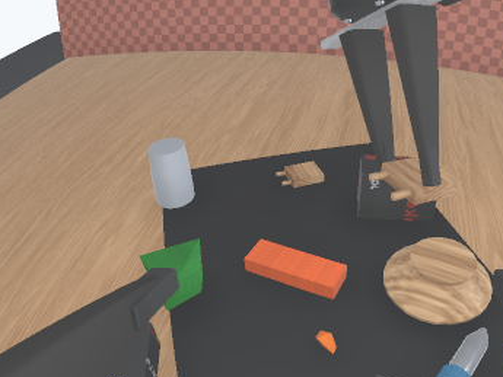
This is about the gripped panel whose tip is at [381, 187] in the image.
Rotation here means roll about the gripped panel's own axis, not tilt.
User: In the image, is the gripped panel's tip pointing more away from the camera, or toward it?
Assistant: Toward
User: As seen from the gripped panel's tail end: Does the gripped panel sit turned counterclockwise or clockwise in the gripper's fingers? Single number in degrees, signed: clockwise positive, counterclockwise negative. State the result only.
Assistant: -29.3
